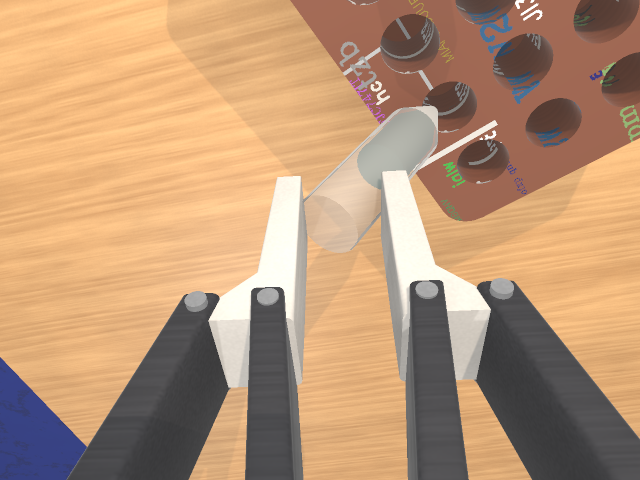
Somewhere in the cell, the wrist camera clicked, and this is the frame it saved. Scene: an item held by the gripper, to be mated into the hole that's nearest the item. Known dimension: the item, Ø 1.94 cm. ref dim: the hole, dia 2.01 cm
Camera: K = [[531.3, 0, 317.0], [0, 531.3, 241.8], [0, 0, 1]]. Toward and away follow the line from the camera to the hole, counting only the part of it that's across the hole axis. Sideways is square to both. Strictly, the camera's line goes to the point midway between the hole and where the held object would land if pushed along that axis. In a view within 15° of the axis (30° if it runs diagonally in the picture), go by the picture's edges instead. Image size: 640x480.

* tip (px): [431, 111]
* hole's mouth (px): [449, 107]
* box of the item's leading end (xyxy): [425, 105, 438, 118]
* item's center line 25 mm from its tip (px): [401, 144]
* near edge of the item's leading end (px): [430, 105]
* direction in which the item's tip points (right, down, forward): [0.53, -0.58, 0.62]
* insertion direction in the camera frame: [0.02, -0.64, 0.77]
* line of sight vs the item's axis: 34 degrees
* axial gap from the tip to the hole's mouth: 3 mm
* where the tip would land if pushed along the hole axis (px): [430, 108]
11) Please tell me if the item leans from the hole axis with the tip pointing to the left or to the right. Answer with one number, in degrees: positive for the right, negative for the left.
29
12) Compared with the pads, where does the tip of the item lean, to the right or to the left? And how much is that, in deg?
right, 32 degrees
